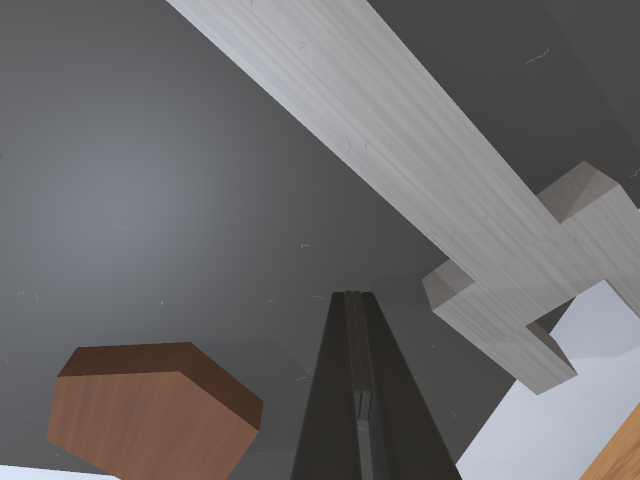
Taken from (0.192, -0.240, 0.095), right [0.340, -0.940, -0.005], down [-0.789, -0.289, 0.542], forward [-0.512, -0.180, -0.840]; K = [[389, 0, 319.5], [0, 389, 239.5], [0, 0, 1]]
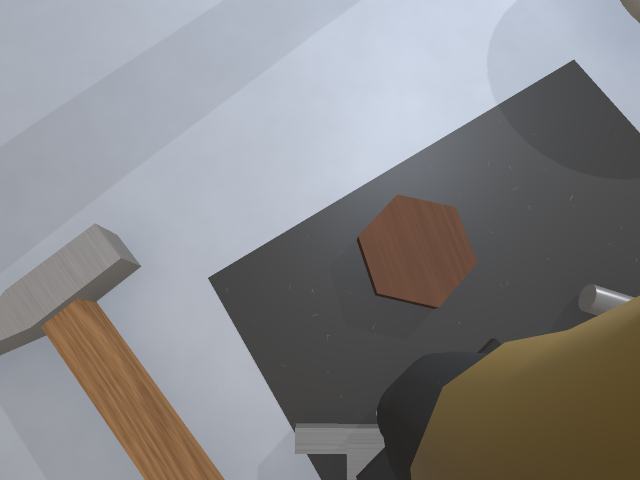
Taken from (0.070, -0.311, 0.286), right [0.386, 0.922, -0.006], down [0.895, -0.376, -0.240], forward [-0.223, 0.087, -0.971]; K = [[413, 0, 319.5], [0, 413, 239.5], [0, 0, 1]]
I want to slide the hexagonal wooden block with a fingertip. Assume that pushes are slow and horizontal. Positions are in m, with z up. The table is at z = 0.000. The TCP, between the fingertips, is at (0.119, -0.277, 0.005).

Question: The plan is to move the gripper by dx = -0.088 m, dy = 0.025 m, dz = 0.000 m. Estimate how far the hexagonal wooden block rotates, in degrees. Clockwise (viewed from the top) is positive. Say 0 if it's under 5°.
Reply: 35
